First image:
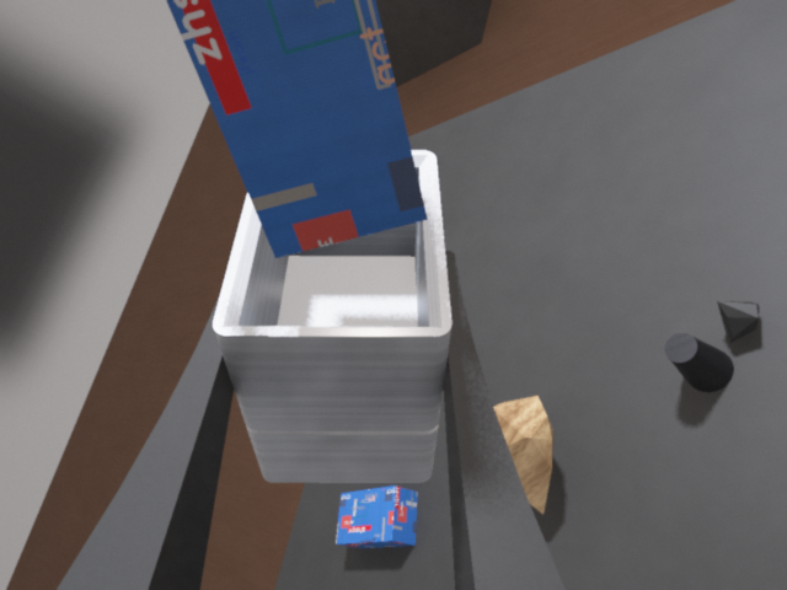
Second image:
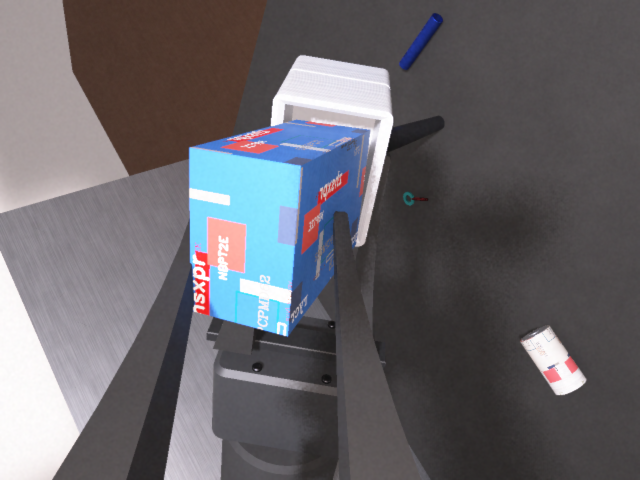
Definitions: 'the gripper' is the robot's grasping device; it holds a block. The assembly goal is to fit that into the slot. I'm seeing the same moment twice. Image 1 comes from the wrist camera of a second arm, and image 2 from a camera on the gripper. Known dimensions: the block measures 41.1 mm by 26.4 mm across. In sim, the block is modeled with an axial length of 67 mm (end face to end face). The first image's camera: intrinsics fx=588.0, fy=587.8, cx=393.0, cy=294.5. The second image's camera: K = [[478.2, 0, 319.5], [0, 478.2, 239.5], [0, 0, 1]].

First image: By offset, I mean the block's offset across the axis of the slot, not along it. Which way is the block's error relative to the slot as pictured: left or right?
Right
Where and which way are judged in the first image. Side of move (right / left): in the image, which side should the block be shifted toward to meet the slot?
Left
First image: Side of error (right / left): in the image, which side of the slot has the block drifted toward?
Right
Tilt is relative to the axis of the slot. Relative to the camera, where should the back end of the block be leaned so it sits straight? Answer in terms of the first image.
Toward the camera
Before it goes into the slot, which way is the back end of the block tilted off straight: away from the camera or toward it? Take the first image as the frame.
The back end is tilted 13° away from the camera.
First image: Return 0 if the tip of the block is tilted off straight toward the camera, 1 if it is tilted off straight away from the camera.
0
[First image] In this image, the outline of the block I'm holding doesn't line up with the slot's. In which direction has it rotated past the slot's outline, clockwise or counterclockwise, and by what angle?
Counterclockwise, 5°.
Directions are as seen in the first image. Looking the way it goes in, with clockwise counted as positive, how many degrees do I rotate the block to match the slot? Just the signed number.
+5
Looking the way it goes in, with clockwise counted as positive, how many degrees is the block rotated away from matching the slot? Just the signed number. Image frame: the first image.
-5
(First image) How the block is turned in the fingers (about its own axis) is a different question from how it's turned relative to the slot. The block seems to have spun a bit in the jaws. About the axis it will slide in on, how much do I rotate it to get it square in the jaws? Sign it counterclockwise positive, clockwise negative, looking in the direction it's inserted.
4°
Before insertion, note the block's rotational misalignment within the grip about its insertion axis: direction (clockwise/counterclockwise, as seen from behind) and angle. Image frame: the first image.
Clockwise, 4°
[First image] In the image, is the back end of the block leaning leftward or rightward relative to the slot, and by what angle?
Leftward, 13°
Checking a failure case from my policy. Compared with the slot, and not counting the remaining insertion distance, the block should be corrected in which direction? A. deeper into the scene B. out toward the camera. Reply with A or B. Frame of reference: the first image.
B
